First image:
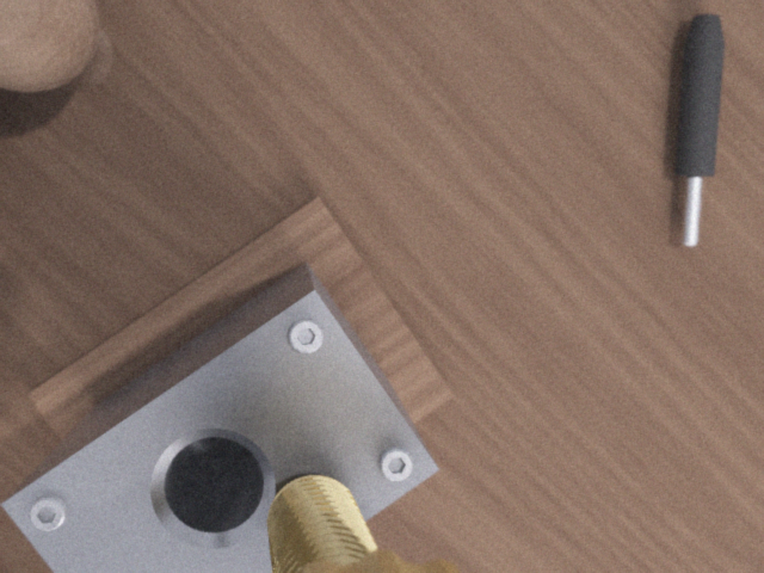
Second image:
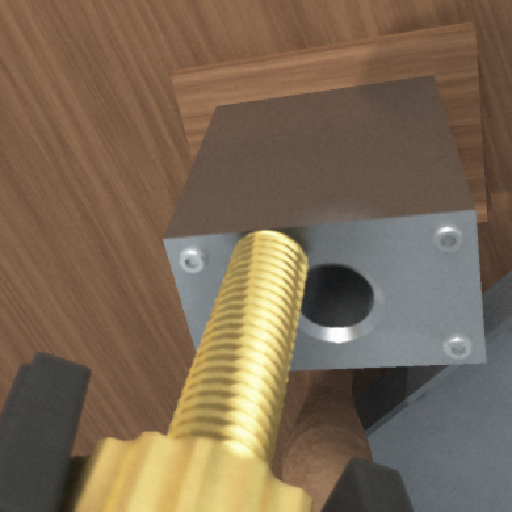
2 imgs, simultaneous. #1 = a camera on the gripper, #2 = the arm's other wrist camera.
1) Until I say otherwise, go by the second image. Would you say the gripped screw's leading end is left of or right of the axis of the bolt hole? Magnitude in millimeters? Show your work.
Tip at (270, 261), bolt hole at (333, 303)
Gap along the axis ≈ 2.2 mm
Pushed straight in, it lands at (271, 255)
Its miss has a component of 66.7 px left
Scale that way ≈ 4.83 px/mm
Offset = 66.7 / 4.83 = 13.8 mm
=> 13.8 mm left
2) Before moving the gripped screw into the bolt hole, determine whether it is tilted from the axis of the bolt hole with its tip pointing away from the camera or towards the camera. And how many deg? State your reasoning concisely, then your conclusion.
Tip at (270, 261)
50 mm back along its center line: (216, 458)
If it were straight, that would be at (237, 466)
The difference has a component of 3.9 px towards the camera
At about 4.76 px/mm, that's 3.9 / 4.76 = 0.8 mm
Its back end leans asin(0.8 / 50) = 1° that way, so its tip points away from the camera
=> 1° away
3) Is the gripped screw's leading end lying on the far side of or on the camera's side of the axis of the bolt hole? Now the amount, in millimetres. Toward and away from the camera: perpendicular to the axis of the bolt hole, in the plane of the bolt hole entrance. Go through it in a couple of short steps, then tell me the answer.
The second image: tip at (270, 261), bolt hole at (333, 303)
The first image: tip at (312, 518), bolt hole at (213, 488)
Let g be the gap along the axis, d the offset away from the second image's camera, and s the offset to the right in the second image
s ≈ -13.8 mm
In the second image it looks -7.7 mm out along the axis: 0.63 g + 0.78 d + 0.06 s = -7.7
In the first image it looks 1.1 mm out along the axis: 0.32 g - 0.76 d + 0.56 s = 1.1
Solving: g = 2.3 mm, d = -10.7 mm
=> 10.7 mm to the camera's side
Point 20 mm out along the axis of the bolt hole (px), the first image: (201, 532)
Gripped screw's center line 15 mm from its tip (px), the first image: (321, 552)
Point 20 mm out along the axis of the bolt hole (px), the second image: (332, 372)
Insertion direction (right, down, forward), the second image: [0.18, -0.46, 0.87]
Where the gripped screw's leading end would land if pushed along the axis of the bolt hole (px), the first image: (312, 514)
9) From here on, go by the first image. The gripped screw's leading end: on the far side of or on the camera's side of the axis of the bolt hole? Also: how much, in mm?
3.4 mm to the far side
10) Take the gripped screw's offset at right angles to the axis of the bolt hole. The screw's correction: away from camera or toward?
Toward the camera.
